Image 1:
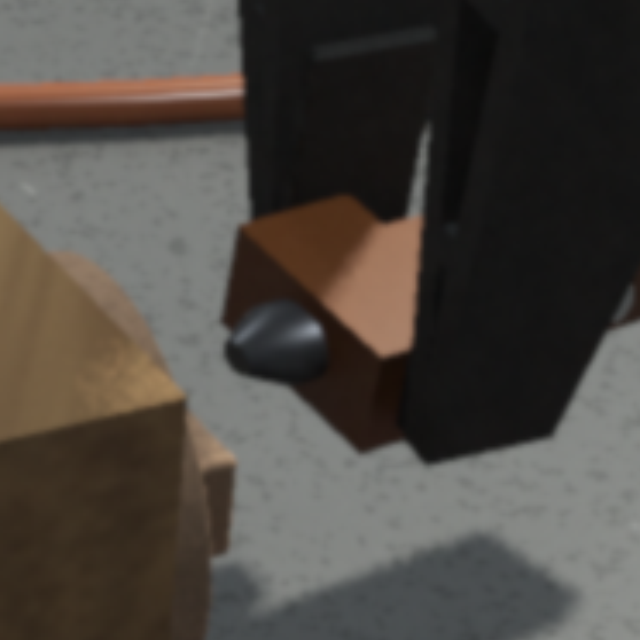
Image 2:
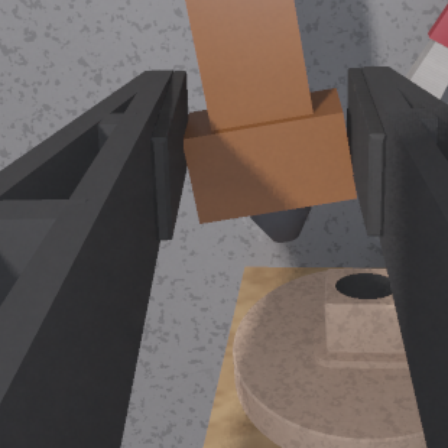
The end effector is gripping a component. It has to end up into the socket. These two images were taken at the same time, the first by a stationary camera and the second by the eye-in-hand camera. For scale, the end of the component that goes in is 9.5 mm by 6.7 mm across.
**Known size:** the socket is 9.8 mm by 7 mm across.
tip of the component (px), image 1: [236, 358]
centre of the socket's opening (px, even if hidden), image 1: [200, 471]
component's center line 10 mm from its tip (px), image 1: [321, 332]
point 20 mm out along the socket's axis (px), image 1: [391, 424]
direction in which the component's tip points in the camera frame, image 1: [-0.84, 0.32, -0.44]
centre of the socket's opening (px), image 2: [366, 285]
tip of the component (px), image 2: [285, 237]
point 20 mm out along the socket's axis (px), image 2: [363, 169]
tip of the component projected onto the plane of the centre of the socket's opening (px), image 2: [288, 295]
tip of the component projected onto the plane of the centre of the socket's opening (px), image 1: [139, 380]

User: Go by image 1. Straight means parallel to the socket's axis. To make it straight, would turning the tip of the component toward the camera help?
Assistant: No

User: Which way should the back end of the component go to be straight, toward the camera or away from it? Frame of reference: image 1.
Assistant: Toward the camera, by 6°.

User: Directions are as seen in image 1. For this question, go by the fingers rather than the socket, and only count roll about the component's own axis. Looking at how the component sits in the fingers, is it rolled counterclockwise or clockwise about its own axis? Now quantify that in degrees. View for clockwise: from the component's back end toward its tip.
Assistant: 0°

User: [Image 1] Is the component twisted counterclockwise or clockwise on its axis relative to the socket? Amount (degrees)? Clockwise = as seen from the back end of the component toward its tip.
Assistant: 6° counterclockwise

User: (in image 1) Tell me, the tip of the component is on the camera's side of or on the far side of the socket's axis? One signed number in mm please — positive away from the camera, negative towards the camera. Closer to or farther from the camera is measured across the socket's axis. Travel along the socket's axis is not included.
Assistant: +8.3

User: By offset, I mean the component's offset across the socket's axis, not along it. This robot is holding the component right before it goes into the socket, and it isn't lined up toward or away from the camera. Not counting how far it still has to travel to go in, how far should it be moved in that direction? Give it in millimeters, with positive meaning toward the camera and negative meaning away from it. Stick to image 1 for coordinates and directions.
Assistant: +8.3 mm

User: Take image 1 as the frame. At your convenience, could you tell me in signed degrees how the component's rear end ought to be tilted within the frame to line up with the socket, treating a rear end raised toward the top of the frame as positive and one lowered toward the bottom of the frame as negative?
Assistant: -3°

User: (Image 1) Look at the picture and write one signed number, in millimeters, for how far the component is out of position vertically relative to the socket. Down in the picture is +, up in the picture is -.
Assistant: -9.2 mm

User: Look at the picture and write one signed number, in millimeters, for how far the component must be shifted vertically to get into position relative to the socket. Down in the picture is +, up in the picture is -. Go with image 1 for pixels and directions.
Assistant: +9.2 mm

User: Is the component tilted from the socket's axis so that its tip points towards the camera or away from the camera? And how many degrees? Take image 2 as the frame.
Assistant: 1° towards

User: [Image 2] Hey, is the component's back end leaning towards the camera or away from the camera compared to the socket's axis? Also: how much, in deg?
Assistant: 1° away
